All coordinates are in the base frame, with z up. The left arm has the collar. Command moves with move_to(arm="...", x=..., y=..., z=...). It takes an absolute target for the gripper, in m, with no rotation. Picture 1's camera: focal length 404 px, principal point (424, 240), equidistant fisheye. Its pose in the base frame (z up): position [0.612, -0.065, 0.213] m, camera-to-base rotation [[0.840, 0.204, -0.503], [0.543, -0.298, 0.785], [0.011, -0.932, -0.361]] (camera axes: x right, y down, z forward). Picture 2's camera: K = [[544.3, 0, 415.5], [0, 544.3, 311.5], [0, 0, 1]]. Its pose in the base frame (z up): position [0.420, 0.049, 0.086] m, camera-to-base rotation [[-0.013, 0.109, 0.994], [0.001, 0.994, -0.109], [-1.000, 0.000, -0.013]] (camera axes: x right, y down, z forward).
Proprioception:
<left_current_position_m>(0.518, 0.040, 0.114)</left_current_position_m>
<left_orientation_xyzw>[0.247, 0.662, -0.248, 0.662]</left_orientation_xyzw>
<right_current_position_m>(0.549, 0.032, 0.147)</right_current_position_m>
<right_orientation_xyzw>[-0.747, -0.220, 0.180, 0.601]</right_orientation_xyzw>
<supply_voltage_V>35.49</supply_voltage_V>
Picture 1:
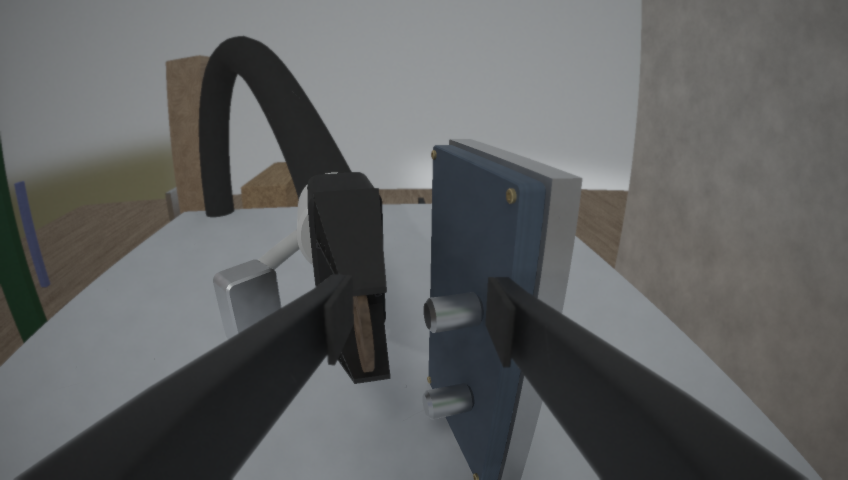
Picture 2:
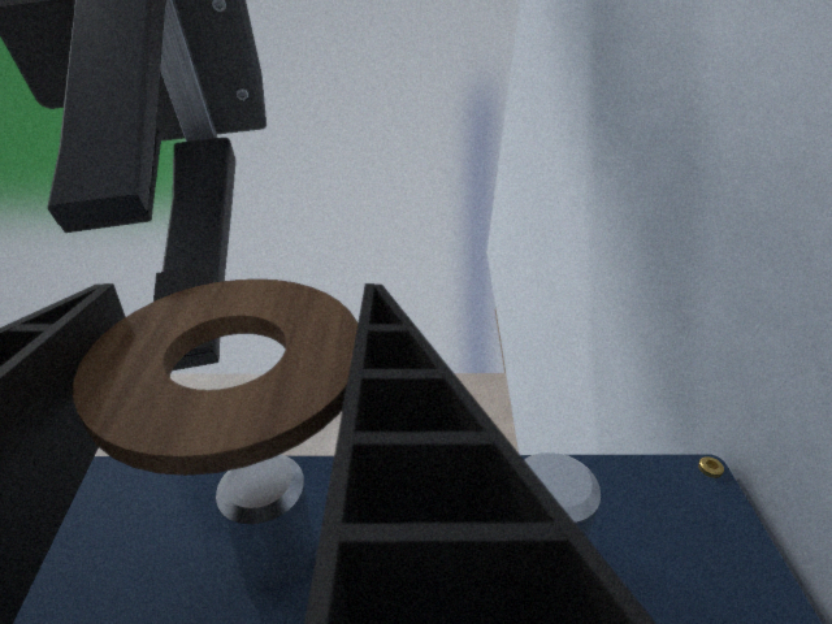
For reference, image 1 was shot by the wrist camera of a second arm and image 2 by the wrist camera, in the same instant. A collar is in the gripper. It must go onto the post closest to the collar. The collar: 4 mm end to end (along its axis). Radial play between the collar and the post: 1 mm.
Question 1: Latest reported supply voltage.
35.49 V
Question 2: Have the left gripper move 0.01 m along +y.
move_to(arm="left", x=0.518, y=0.050, z=0.114)
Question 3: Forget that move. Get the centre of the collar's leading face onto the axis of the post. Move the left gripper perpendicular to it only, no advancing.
move_to(arm="left", x=0.518, y=0.040, z=0.114)
